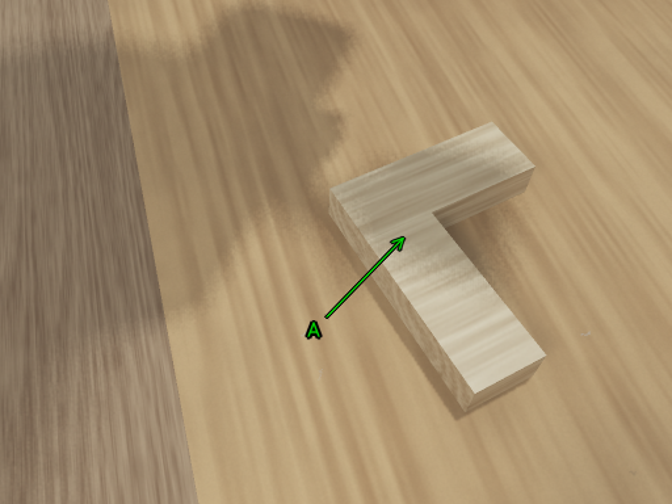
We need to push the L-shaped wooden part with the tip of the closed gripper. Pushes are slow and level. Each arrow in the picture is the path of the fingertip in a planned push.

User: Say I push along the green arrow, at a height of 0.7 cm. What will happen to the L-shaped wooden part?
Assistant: It slides, and turns clockwise by about 5° (seen from above).
